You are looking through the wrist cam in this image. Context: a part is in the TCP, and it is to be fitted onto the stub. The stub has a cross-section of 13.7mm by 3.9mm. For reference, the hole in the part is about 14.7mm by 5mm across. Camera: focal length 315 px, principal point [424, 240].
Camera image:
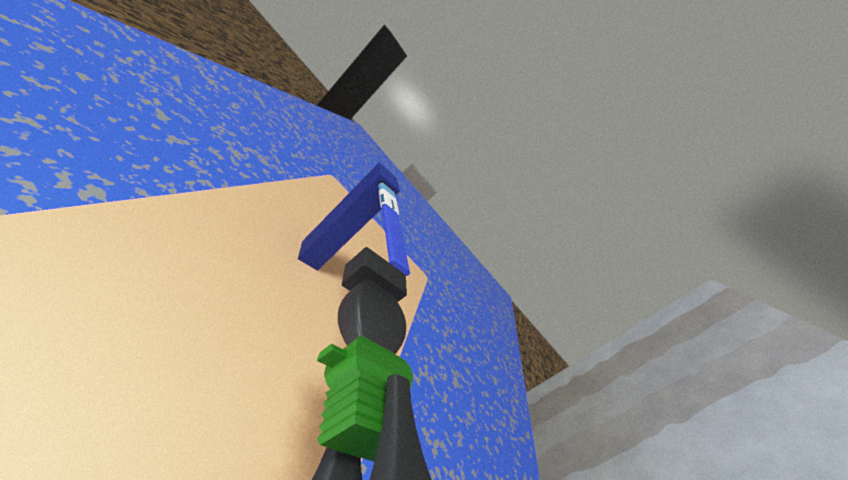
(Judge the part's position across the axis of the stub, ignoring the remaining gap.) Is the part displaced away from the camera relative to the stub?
No
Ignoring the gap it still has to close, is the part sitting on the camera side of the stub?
Yes
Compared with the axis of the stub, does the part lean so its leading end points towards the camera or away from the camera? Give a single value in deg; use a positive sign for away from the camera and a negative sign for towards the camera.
-1
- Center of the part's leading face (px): [376, 270]
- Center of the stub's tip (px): [399, 268]
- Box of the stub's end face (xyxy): [389, 260, 410, 276]
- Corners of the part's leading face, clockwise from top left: [343, 265], [366, 245], [406, 275], [384, 292]
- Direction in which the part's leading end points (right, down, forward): [-0.09, -0.57, 0.82]
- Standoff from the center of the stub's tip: 11.1 mm
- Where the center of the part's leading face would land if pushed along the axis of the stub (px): [375, 256]
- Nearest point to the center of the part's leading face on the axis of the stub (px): [402, 282]
